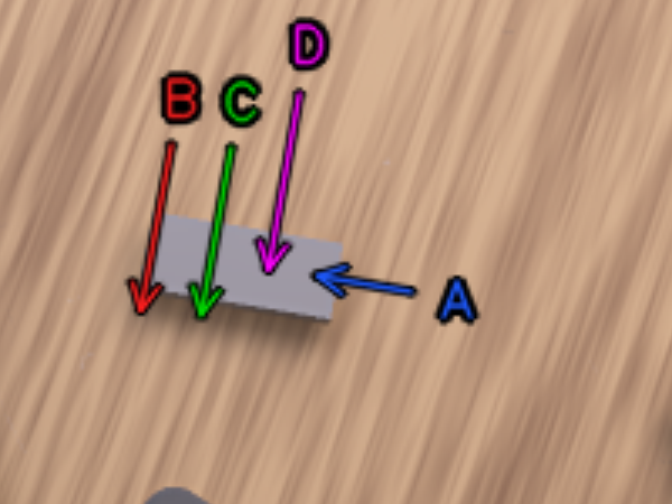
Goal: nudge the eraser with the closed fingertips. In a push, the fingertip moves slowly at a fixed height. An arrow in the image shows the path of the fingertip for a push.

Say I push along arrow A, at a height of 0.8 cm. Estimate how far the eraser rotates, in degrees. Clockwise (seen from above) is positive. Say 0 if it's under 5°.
0
